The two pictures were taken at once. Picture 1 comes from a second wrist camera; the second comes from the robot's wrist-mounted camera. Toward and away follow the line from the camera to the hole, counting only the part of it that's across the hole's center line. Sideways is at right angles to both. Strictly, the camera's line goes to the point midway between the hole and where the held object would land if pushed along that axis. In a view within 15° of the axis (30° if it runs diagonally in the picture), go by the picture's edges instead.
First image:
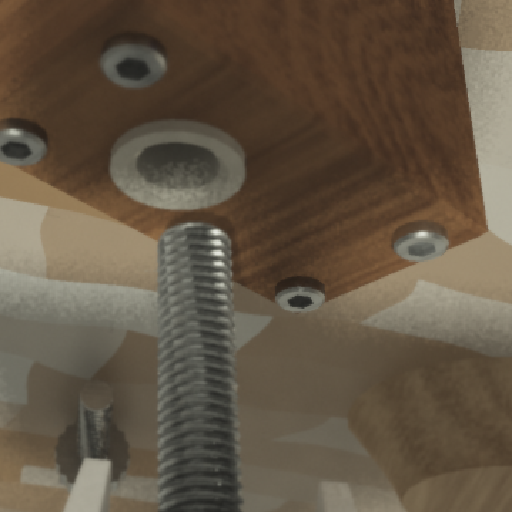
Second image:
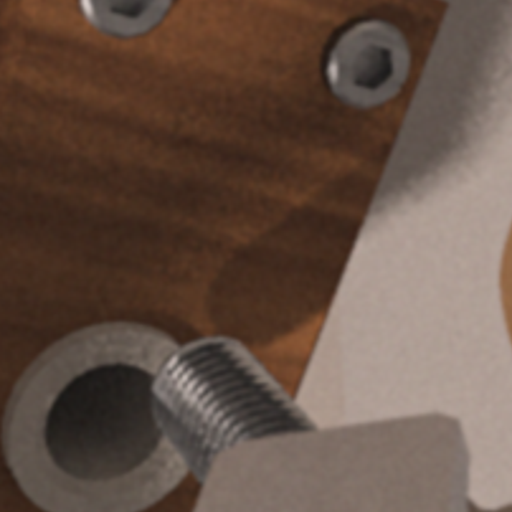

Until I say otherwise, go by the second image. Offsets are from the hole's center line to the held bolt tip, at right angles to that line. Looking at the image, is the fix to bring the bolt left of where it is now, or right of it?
The fix is to bring it left.
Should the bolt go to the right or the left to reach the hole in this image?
The left
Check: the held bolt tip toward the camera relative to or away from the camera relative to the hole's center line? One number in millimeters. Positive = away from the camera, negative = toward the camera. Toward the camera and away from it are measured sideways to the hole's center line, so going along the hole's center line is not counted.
-1
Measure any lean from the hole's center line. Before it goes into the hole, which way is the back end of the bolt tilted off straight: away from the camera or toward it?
The back end is tilted 3° toward the camera.
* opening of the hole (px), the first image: (177, 172)
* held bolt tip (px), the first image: (193, 241)
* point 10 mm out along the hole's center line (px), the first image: (173, 253)
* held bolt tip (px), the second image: (205, 389)
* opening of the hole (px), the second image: (111, 428)
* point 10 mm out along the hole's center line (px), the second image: (162, 496)
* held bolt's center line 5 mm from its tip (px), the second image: (230, 420)
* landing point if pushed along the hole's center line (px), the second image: (181, 361)
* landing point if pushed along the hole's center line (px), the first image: (195, 205)
